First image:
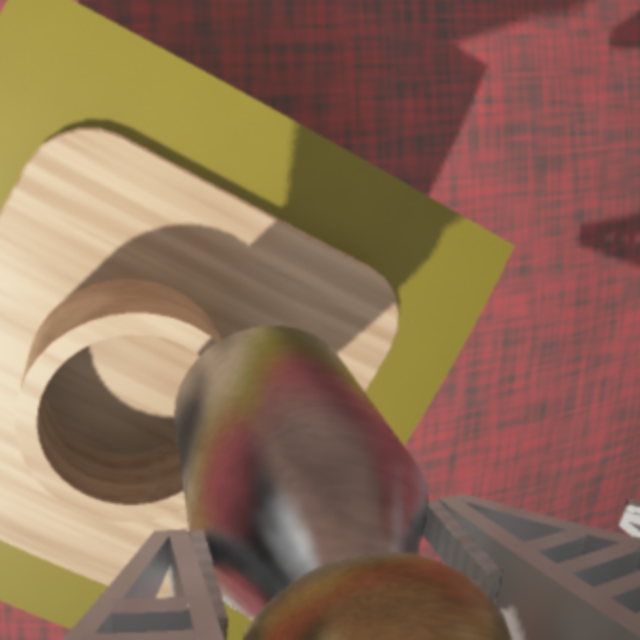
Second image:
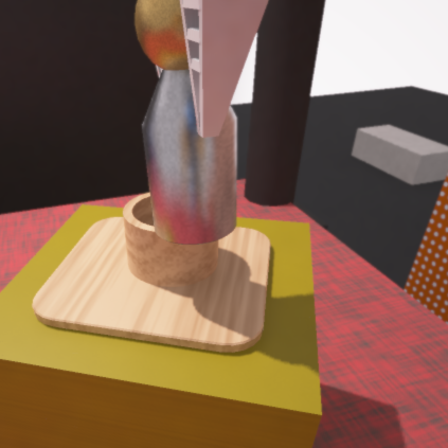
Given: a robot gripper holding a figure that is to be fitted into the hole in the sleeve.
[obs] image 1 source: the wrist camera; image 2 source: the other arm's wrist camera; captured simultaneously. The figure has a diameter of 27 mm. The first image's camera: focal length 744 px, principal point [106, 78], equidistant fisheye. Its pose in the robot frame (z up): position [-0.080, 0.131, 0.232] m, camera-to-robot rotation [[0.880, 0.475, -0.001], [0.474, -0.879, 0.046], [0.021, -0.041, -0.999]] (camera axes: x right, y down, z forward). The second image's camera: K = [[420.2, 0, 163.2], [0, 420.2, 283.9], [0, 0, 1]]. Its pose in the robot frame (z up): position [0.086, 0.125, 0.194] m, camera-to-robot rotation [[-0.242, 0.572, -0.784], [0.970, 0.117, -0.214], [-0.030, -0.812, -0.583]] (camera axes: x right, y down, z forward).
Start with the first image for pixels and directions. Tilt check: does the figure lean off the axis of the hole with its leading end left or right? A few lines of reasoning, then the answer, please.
Leading end at [264, 407]
30 mm back along its center line: [307, 517]
If it were straight, that would be at [321, 504]
The difference has a component of 17.0 px left
At about 8.89 px/mm, that's 17.0 / 8.89 = 1.9 mm
Its rear end leans asin(1.9 / 30) = 4° that way, so its leading end points right
=> Right
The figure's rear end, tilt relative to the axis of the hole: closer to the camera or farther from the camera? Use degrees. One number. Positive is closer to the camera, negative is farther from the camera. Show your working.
If it were straight, the figure would be seen about 27° from end-on
It's seen about 28° from end-on
Its rear end leans 28 - 27 = 1° farther from the camera, so its leading end points closer to the camera
=> -1
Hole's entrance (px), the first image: [133, 424]
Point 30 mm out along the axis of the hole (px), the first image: [148, 527]
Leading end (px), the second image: [195, 225]
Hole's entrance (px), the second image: [171, 209]
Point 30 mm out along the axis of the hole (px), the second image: [169, 124]
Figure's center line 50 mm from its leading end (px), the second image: [184, 53]
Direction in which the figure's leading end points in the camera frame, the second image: [0.10, 0.83, 0.55]
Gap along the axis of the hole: 2.4 mm
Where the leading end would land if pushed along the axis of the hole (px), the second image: [195, 232]
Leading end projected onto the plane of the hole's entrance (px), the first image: [260, 401]
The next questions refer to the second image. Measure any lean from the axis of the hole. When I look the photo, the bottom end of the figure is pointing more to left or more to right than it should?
right
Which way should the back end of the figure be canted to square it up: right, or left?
It should be canted right.
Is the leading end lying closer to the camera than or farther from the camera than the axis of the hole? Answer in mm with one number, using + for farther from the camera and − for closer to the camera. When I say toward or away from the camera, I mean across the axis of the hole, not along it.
-17.7
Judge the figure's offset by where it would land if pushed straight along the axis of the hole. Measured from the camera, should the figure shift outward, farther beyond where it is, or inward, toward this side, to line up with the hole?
Outward
